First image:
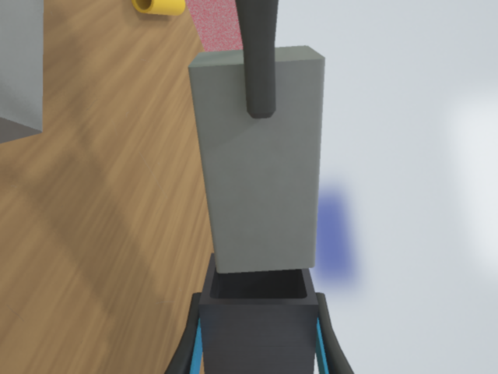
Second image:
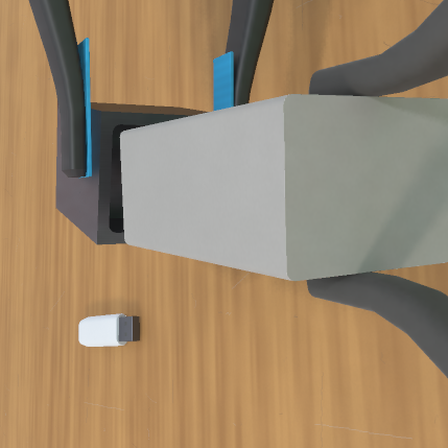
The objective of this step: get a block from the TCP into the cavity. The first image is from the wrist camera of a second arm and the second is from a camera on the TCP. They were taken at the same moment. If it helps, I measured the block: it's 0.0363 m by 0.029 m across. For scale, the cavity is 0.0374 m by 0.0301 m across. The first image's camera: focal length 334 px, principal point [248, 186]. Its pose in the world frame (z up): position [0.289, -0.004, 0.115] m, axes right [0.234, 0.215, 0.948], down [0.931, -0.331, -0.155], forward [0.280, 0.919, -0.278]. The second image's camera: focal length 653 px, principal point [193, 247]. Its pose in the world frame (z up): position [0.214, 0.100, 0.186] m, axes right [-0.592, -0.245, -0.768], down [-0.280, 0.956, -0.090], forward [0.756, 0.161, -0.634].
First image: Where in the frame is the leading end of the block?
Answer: [263, 245]
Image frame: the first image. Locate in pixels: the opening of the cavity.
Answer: [258, 275]
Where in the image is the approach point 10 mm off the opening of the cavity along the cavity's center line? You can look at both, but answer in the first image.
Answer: [257, 254]
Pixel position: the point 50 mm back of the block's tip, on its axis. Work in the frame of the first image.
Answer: [258, 125]
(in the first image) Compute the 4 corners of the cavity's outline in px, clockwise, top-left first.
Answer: [217, 256], [298, 256], [308, 298], [208, 298]
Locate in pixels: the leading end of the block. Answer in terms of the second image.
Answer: [186, 185]
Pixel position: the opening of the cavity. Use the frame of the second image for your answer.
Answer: [173, 179]
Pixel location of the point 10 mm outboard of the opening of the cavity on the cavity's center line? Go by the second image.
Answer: [187, 185]
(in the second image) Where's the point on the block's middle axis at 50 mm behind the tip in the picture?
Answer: [298, 185]
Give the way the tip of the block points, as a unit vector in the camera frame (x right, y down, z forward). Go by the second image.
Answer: [-0.45, -0.08, 0.89]
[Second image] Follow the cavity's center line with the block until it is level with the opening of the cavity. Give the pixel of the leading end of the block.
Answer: [166, 177]
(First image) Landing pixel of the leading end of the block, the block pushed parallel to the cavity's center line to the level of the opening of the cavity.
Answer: [263, 276]
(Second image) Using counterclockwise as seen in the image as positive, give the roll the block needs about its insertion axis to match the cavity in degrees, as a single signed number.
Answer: -2
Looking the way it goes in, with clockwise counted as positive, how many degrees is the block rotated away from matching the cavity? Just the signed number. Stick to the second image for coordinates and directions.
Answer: -2
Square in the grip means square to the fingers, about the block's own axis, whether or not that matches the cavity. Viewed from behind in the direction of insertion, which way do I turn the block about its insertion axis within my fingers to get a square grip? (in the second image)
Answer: Clockwise
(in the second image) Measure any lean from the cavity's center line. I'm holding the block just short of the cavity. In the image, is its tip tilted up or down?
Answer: Down
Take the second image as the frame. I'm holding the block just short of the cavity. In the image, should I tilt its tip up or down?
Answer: Up
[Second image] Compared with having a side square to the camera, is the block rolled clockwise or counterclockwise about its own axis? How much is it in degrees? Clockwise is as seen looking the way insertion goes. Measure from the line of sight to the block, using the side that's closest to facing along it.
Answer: Counterclockwise, 2°
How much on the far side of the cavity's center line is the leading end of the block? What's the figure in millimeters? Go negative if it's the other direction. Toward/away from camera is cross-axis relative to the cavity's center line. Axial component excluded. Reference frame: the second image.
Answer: -2
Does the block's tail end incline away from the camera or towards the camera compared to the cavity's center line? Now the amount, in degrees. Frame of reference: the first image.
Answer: Towards, 10°
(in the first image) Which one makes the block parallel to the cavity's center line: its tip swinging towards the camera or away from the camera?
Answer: Towards
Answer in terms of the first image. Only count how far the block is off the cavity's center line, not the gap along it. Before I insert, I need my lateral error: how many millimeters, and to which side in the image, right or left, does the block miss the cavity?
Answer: 2 mm, right
